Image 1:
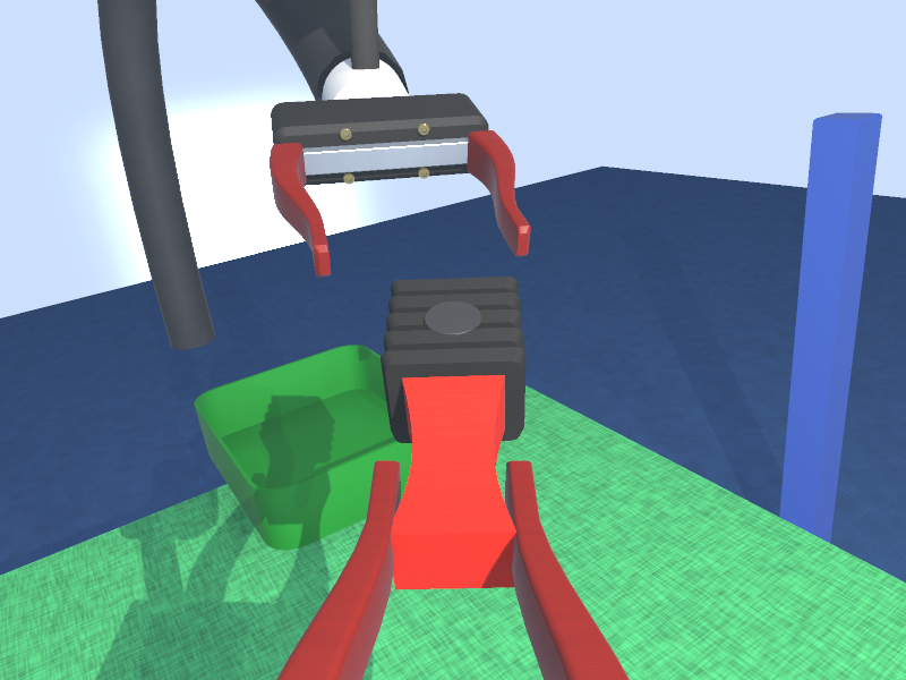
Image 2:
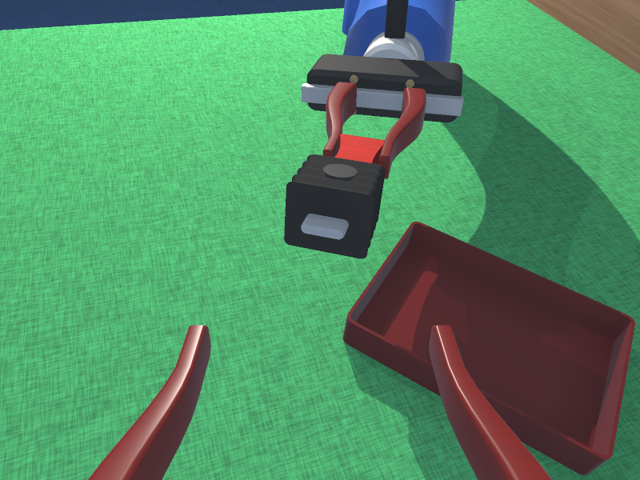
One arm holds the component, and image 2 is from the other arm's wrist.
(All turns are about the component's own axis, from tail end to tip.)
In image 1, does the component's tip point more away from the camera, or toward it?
Away
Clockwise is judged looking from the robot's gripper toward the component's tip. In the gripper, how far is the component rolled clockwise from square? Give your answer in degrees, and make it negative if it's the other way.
-3
